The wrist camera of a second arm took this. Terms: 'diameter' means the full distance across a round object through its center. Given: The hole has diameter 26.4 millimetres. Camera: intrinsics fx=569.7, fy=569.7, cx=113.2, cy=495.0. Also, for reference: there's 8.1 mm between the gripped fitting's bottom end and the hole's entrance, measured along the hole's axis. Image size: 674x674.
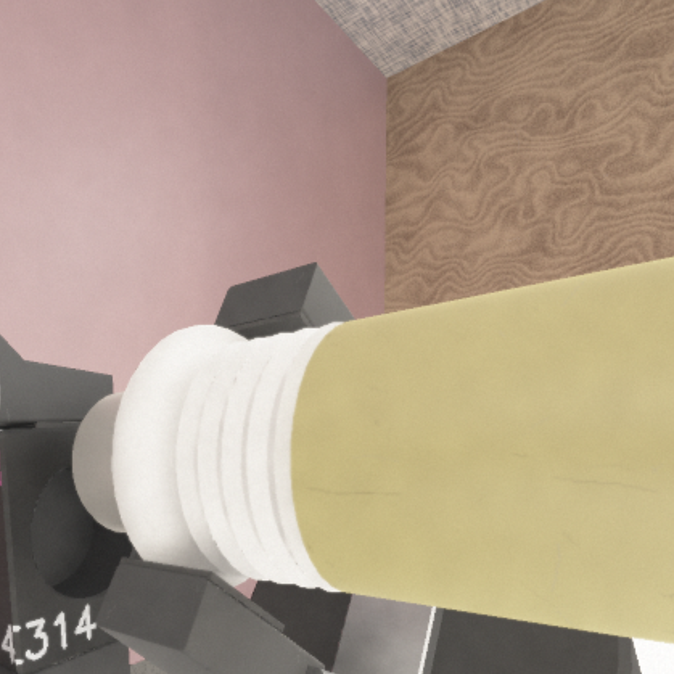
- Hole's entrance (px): (89, 530)
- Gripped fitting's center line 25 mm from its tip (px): (236, 460)
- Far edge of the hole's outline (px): (137, 530)
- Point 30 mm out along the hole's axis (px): (213, 545)
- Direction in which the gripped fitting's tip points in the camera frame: [-0.68, -0.03, 0.74]
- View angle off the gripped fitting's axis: 43.6°
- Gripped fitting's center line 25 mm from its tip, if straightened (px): (236, 460)
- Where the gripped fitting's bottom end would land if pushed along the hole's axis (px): (95, 463)
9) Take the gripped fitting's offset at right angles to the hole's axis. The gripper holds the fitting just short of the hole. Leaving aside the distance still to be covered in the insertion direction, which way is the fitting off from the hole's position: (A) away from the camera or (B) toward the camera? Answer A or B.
A
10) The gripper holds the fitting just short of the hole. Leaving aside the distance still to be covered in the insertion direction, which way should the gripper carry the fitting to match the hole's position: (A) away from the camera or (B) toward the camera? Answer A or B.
B
